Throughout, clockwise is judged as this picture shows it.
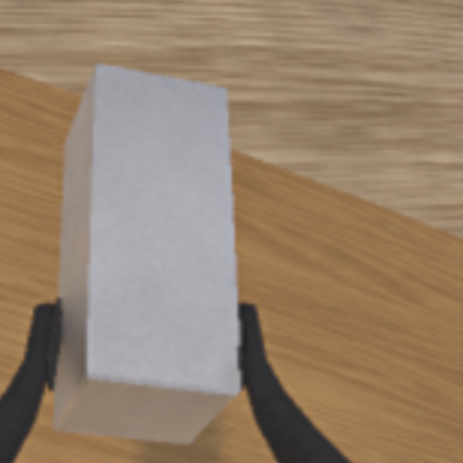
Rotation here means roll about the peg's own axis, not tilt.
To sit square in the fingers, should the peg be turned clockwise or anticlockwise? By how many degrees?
anticlockwise, 16.3°
